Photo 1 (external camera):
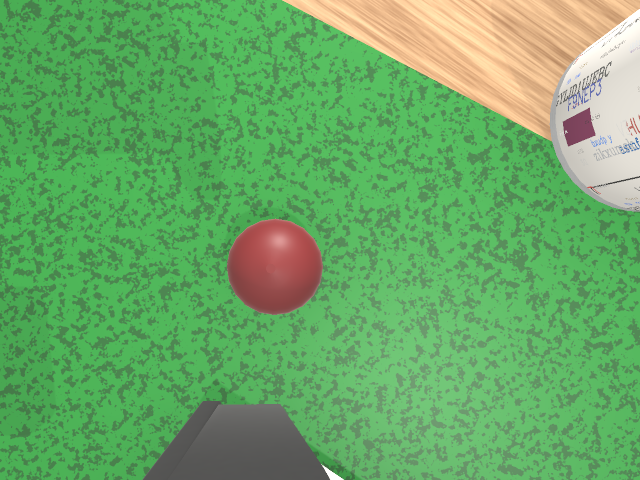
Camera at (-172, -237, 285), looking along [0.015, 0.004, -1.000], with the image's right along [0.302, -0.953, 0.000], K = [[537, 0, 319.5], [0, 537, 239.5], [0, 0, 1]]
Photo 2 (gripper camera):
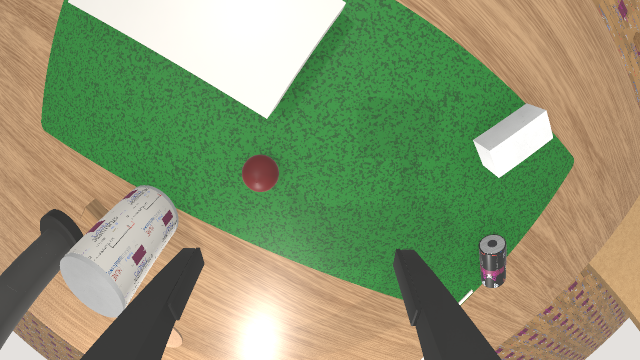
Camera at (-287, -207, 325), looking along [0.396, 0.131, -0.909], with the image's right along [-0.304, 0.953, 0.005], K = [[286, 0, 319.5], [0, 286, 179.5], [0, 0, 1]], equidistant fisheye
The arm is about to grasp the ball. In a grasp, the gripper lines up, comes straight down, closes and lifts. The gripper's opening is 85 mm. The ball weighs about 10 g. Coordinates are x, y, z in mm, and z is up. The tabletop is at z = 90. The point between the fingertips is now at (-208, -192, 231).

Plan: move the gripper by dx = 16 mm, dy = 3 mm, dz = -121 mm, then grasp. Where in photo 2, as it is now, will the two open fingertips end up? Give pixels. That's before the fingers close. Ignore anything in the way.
(253, 178) and (355, 177)

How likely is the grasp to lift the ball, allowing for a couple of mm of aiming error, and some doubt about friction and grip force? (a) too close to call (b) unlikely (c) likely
b
